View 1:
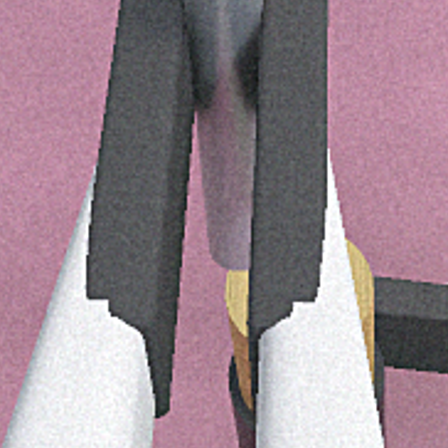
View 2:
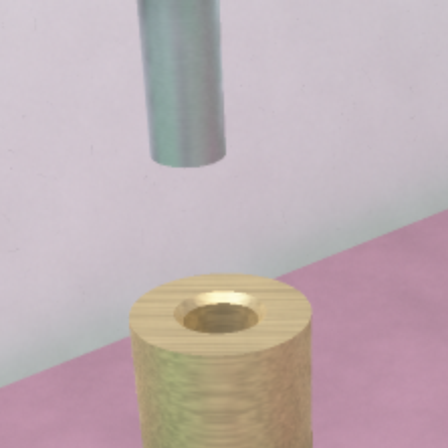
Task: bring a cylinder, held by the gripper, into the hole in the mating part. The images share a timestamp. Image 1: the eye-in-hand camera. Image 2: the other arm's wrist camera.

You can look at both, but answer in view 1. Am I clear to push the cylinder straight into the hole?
No. Tilt the cylinder's tail end 2 deg to the left, pivoting on its tip. Move the cylinder 6.6 mm to the right and 2.0 mm away from the viewer. Then guide it straight in.
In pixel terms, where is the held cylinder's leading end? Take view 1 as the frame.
(240, 243)
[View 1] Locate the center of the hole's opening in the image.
(299, 287)
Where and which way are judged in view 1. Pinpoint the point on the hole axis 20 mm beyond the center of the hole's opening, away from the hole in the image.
(291, 197)
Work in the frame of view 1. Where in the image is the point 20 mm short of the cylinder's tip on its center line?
(233, 140)
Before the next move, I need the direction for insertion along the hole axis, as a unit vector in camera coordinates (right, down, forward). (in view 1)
[0.04, 0.66, 0.75]
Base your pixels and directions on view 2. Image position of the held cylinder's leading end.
(188, 153)
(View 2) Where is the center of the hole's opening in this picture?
(220, 311)
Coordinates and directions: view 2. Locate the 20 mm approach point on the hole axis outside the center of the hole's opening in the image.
(209, 118)
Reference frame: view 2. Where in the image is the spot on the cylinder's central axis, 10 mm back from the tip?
(181, 50)
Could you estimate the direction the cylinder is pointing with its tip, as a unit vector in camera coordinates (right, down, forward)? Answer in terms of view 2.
[0.00, 0.78, 0.62]
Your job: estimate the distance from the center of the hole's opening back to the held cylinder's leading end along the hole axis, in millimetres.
14.6
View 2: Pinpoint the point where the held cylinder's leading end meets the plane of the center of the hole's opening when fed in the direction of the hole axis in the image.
(197, 286)
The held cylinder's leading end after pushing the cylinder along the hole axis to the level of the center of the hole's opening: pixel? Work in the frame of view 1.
(249, 307)
